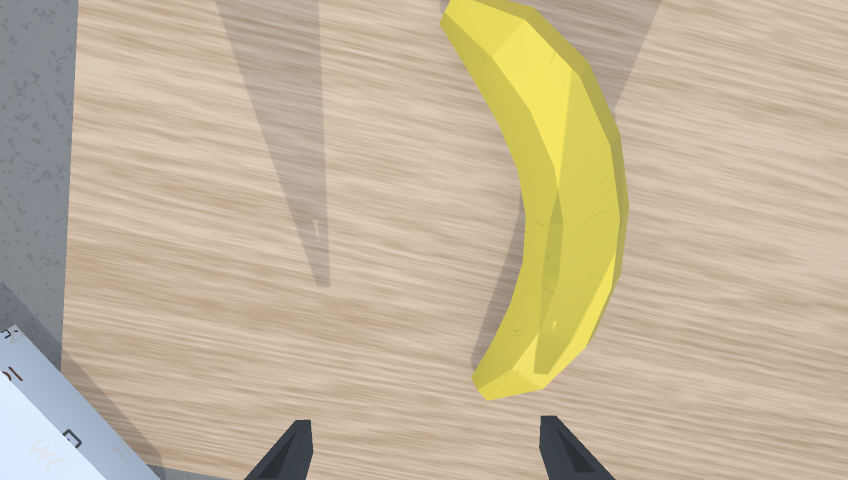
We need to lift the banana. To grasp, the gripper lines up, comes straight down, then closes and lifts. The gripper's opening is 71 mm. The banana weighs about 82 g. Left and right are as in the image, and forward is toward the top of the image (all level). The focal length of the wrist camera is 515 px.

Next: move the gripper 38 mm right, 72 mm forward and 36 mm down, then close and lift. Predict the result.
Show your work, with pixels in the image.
Open fingertips: (431, 186) and (638, 183)
Their height above the table: 5 mm
Way in: clear.
The fingers overlap it by 24 mm from their tips.
Width at the pads: 37 mm
Once gripped, the pads press on it head-on.
Weight: about 82 g
Center of mass: (551, 213), 11 mm horizontally from the middle of where it's gripped
The pads can hold that.
Answer: It's held firmly, and lifts cleanly.
